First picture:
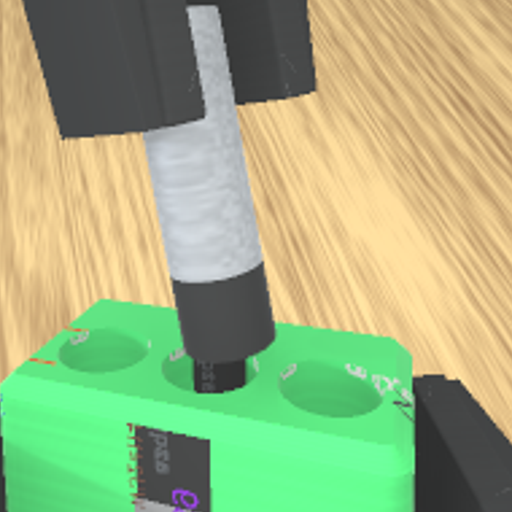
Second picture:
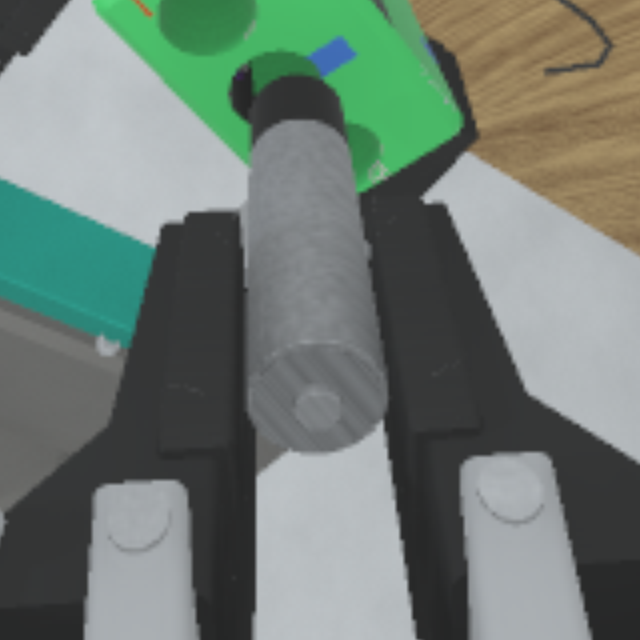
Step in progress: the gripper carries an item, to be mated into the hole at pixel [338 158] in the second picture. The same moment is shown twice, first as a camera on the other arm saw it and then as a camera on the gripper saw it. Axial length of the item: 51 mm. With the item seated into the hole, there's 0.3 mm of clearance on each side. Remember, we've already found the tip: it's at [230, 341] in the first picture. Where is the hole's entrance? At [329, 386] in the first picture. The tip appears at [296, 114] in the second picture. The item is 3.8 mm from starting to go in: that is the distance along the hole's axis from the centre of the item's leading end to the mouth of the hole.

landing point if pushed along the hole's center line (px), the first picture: [230, 365]
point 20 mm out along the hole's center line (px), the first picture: [331, 251]
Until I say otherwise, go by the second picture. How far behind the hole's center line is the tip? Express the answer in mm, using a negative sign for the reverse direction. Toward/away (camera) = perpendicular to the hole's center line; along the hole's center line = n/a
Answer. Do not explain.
-14.4
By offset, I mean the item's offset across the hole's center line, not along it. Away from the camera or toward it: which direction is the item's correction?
Away from the camera.
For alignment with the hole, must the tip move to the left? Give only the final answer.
no
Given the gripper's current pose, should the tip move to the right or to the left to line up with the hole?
right
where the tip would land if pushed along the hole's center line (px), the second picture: [293, 97]
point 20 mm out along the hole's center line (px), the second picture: [364, 259]
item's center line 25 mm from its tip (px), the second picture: [304, 226]
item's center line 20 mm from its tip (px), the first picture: [206, 214]
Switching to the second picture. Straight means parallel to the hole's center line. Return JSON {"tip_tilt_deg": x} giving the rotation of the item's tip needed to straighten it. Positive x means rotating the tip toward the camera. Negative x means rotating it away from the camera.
{"tip_tilt_deg": 9}
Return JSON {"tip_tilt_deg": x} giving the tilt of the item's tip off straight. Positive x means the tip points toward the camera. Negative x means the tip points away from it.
{"tip_tilt_deg": -9}
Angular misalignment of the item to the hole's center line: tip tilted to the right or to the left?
right
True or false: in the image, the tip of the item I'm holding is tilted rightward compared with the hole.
True
